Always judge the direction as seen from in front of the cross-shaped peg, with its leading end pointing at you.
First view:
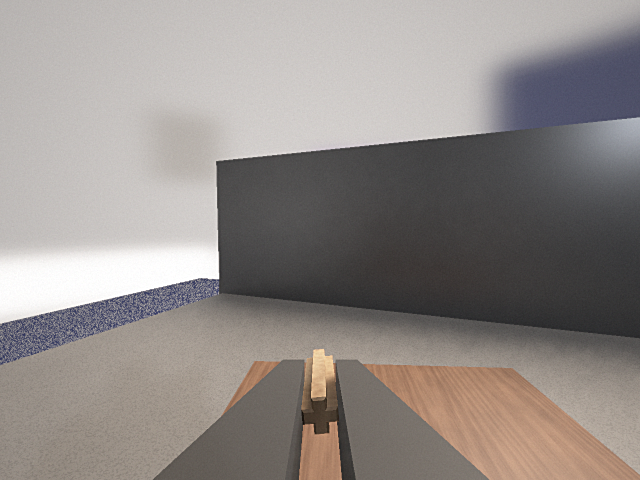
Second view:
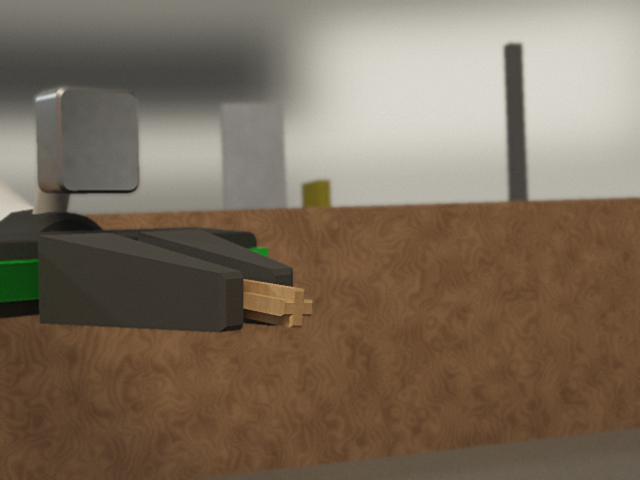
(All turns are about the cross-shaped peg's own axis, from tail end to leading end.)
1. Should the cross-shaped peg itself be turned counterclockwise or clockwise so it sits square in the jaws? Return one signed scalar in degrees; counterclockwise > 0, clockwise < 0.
5
